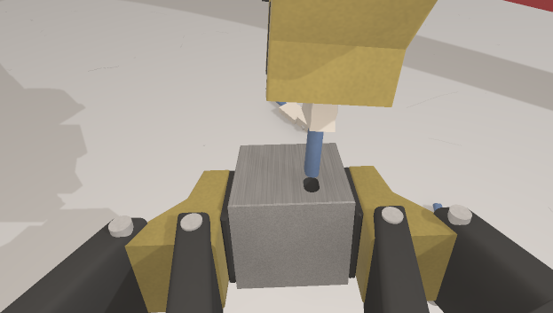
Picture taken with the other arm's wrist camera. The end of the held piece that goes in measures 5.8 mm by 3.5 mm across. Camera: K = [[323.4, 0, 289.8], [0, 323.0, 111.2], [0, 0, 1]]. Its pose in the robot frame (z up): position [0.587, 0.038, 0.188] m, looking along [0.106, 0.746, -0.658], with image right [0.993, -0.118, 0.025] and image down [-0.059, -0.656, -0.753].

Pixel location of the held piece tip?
[311, 172]
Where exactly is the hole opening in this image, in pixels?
[311, 184]
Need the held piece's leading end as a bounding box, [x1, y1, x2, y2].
[303, 166, 318, 177]
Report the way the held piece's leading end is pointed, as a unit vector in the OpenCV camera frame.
[-0.08, 0.95, 0.31]
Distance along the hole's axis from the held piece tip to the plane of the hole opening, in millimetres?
2.5 mm
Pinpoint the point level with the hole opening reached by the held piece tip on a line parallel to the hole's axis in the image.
[310, 180]
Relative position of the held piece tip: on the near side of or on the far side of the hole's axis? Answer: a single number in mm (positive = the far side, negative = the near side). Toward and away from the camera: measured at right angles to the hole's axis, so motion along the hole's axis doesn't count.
1.8
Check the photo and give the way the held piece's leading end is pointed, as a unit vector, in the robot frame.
[-0.10, -0.38, -0.92]
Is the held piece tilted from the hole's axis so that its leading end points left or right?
Left
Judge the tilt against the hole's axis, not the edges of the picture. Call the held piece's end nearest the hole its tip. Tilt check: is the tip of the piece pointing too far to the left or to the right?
left
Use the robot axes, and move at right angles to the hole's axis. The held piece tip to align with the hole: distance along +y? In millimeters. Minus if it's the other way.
-1.7
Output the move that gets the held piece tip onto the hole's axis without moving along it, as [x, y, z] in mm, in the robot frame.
[-0.2, -1.7, 0.5]
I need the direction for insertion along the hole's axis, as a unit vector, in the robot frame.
[0.00, -0.29, -0.96]
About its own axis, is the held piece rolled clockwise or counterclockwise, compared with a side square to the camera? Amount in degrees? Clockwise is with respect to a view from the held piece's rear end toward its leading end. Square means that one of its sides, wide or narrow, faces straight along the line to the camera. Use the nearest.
Counterclockwise, 11°
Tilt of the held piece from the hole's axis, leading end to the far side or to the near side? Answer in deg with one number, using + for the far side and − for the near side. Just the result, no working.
-7
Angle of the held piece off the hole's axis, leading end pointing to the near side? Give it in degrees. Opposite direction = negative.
7
